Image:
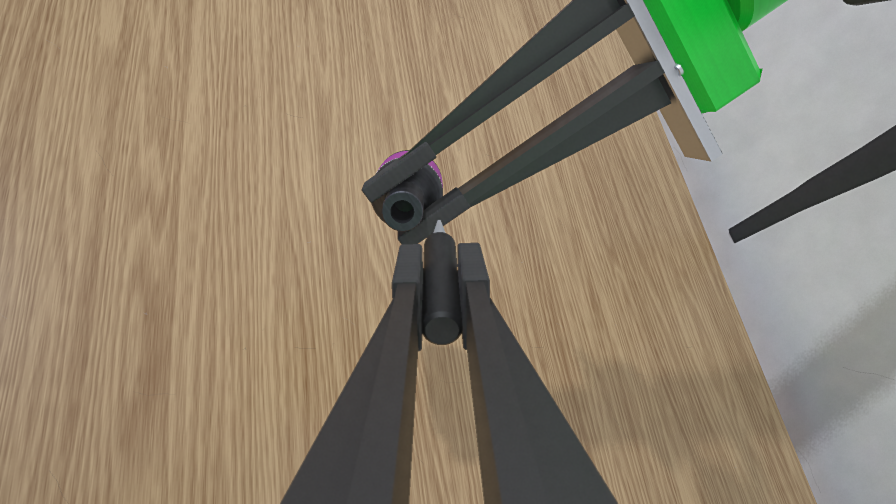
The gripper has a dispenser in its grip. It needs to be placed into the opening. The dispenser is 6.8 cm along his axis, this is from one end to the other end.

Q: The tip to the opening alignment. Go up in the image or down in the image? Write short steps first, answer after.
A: Tip at (439, 221), opening at (402, 211)
Gap along the axis ≈ 7.8 mm
Pushed straight in, it lands at (439, 216)
Its miss has a component of 4.5 px down in the image
Scale that way ≈ 2.56 px/mm
Offset = 4.5 / 2.56 = 1.8 mm
Answer: up

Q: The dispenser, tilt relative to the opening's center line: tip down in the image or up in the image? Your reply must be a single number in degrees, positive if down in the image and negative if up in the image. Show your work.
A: Tip at (439, 221)
50 mm back along its center line: (441, 293)
If it were straight, that would be at (440, 266)
The difference has a component of 27.4 px down in the image
At about 3.31 px/mm, that's 27.4 / 3.31 = 8.3 mm
Its back end leans asin(8.3 / 50) = 10° that way, so its tip points up in the image
Answer: -10

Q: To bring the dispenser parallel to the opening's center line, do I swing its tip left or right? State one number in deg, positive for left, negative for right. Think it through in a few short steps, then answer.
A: Tip at (439, 221)
50 mm back along its center line: (441, 293)
If it were straight, that would be at (440, 266)
The difference has a component of 0.8 px right
At about 3.54 px/mm, that's 0.8 / 3.54 = 0.2 mm
Its back end leans asin(0.2 / 50) = 0° that way
Answer: 0
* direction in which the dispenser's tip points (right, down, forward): [-0.02, -0.46, 0.89]
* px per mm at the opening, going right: 2.6
